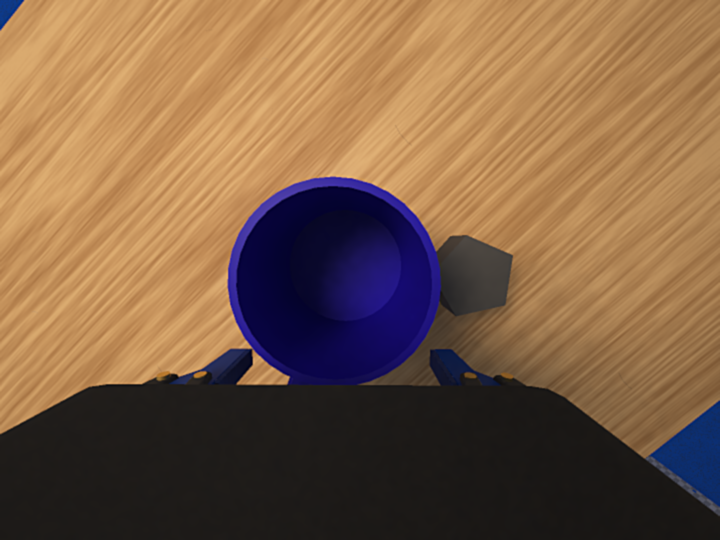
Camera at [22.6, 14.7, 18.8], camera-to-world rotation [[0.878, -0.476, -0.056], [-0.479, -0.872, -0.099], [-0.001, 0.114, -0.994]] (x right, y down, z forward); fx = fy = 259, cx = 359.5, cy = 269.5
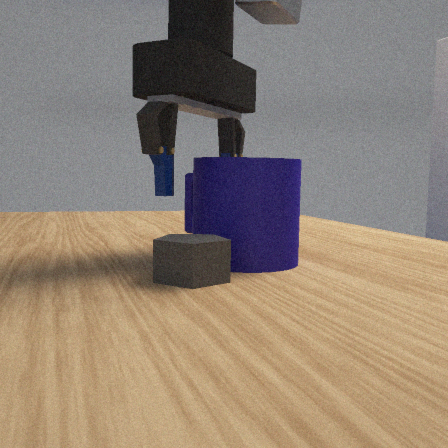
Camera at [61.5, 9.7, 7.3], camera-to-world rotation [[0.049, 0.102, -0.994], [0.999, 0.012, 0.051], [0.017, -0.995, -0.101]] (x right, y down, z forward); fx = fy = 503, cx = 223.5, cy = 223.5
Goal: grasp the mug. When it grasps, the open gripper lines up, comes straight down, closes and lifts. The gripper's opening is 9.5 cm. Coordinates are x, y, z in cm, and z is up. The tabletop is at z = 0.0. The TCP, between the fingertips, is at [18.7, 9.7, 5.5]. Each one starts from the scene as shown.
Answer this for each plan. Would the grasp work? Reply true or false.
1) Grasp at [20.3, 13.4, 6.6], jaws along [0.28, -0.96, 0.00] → true
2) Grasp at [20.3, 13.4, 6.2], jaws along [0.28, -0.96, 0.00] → true
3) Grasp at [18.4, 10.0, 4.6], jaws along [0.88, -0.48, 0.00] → true
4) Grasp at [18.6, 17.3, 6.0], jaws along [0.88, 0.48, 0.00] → false
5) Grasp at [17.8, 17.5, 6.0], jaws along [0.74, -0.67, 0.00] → true
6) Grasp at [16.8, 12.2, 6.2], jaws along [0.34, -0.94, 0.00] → true
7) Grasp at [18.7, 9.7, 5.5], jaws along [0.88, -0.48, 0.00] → true
